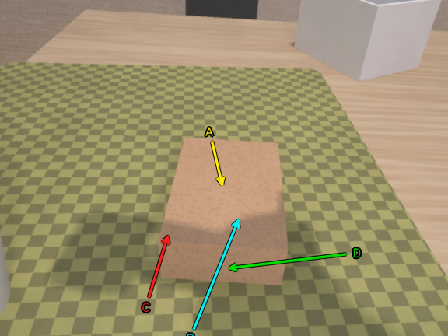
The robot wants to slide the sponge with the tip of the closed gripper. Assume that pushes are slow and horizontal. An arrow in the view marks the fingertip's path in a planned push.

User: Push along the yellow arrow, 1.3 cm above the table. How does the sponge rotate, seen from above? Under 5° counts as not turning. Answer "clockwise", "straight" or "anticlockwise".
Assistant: straight
